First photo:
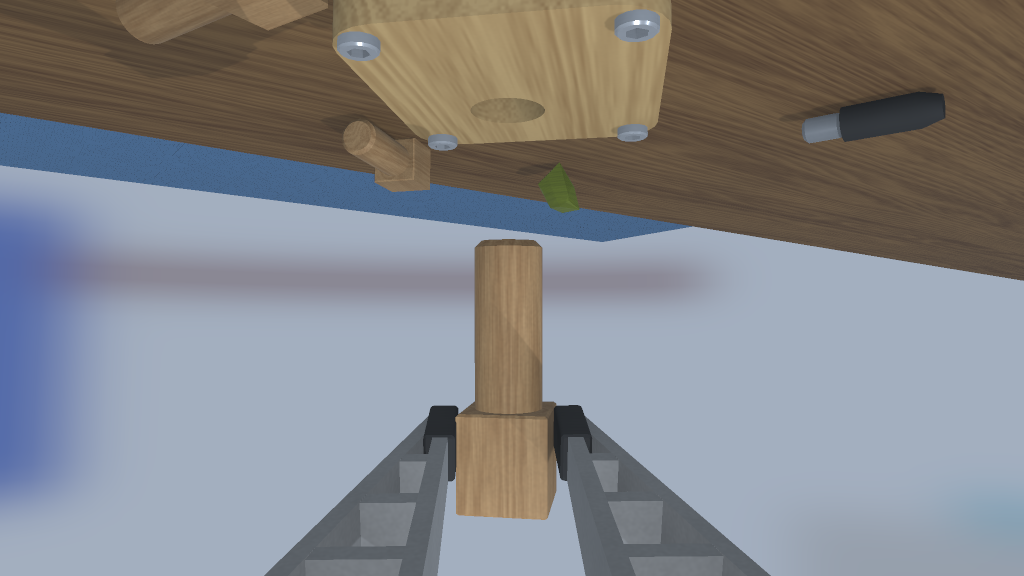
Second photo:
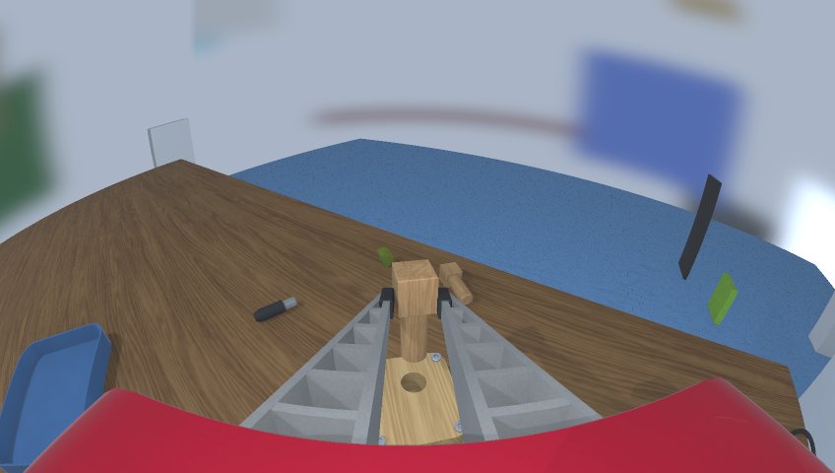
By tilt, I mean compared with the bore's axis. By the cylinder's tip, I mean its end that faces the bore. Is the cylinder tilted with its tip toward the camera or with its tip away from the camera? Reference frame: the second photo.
It's tilted 5° with its tip toward the camera.
